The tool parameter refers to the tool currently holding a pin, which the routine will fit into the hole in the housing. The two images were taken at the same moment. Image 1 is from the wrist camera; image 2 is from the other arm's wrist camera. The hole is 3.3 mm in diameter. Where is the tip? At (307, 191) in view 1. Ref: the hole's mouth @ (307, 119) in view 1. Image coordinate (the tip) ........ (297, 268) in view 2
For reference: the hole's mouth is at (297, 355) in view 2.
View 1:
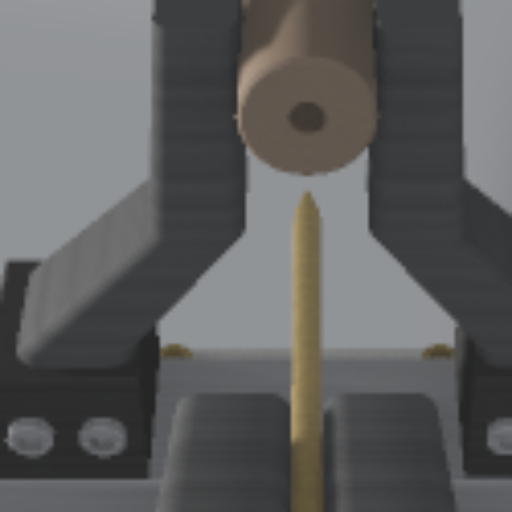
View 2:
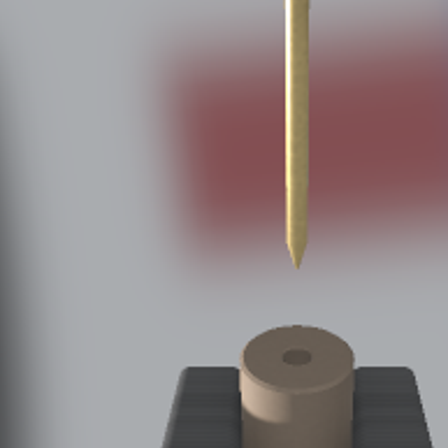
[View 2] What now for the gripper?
It's lined up and straight, so slide it straight in.
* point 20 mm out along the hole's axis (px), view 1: (307, 253)
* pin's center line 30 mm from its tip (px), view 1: (306, 437)
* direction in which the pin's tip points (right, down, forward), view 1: [-0.01, -0.58, 0.82]
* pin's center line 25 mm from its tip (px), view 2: (297, 35)
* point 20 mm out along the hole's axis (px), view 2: (297, 194)
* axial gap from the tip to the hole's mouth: 11.3 mm
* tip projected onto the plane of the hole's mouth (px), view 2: (297, 355)
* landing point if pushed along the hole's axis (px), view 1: (307, 119)

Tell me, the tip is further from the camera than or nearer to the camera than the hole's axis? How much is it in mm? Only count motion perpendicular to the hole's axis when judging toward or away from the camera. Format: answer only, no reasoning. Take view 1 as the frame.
0.0 mm
